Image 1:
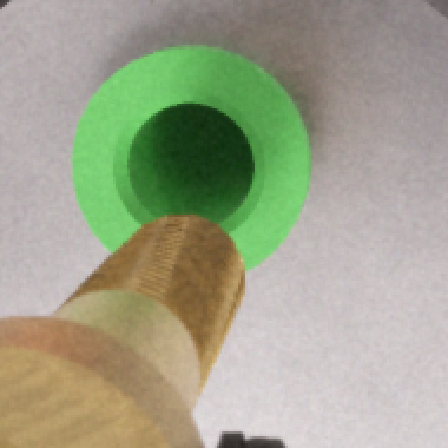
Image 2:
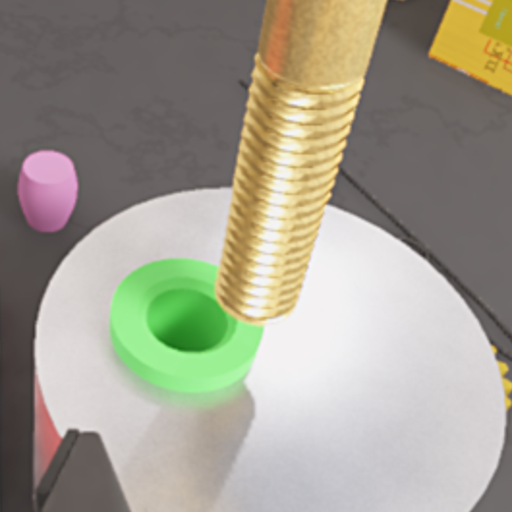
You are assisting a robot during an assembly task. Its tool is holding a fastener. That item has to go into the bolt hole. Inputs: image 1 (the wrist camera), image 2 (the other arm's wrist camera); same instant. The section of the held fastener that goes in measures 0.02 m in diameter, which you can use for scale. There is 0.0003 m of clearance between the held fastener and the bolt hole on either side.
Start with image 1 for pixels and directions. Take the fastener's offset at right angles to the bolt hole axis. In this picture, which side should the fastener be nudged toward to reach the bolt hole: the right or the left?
It should be nudged toward the left.

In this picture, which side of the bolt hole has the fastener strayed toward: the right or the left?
It has strayed toward the right.
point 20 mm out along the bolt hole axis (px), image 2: [200, 258]

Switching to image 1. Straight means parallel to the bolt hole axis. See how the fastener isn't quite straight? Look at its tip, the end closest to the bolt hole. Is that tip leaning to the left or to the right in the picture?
Left
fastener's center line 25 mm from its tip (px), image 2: [275, 213]
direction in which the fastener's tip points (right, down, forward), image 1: [0.07, -0.12, 0.99]
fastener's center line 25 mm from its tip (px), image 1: [159, 309]

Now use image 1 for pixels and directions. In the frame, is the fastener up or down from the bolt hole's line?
It's down from the line in the frame.

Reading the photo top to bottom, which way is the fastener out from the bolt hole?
Toward the bottom

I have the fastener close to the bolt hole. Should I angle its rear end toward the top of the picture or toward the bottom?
Bottom

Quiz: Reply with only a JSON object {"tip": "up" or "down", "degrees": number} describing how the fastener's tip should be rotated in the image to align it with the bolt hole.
{"tip": "up", "degrees": 3}
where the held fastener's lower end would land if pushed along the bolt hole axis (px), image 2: [244, 331]
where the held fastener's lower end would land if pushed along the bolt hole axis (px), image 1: [195, 256]
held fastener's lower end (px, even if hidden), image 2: [256, 295]
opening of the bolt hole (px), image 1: [188, 168]
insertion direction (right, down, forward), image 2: [-0.10, 0.65, 0.75]
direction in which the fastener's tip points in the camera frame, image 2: [-0.06, 0.69, 0.73]
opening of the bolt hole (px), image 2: [188, 314]
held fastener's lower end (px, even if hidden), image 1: [182, 276]

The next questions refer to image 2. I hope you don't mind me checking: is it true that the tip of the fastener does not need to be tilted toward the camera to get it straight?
Yes
